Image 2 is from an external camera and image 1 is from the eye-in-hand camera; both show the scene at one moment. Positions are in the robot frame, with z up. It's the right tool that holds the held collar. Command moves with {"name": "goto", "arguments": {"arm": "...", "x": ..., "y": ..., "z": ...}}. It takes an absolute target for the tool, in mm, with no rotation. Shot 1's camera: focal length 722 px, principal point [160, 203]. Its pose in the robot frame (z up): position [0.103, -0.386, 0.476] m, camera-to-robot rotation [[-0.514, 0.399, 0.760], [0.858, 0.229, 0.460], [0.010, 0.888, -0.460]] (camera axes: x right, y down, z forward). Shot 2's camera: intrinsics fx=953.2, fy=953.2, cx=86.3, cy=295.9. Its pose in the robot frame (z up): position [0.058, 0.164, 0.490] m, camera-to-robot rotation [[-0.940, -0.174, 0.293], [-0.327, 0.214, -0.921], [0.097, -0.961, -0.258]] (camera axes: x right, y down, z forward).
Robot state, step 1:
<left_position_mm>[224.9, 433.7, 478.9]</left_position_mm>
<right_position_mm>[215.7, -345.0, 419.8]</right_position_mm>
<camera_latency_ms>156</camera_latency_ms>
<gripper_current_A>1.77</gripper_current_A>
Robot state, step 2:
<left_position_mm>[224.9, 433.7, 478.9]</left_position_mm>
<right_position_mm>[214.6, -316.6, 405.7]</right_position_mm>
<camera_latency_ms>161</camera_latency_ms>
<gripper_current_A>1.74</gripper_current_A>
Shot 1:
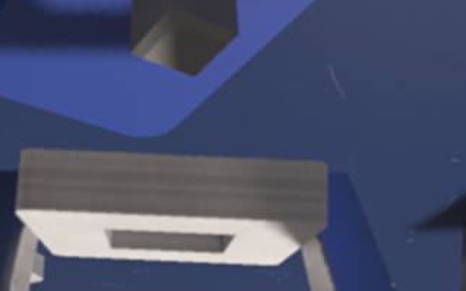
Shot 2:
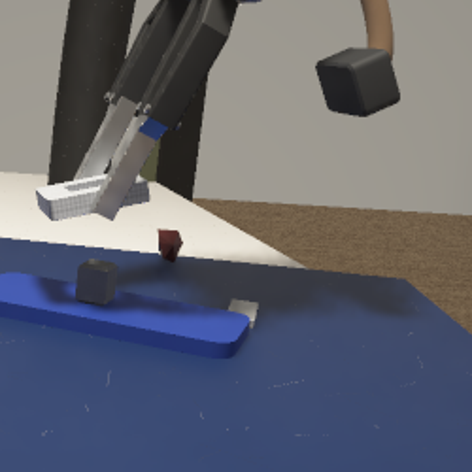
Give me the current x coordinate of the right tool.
214.6

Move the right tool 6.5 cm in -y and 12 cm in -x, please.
{"name": "goto", "arguments": {"arm": "right", "x": 94.6, "y": -381.6, "z": 405.7}}
